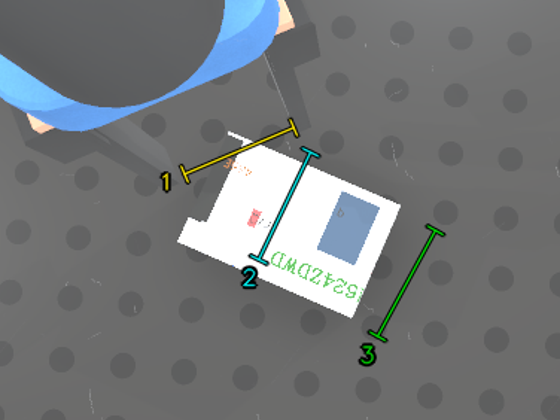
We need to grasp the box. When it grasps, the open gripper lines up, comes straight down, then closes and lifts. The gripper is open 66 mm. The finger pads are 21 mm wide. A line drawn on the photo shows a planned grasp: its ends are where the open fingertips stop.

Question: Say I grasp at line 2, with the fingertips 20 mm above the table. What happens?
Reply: A finger hits the box on the way in.
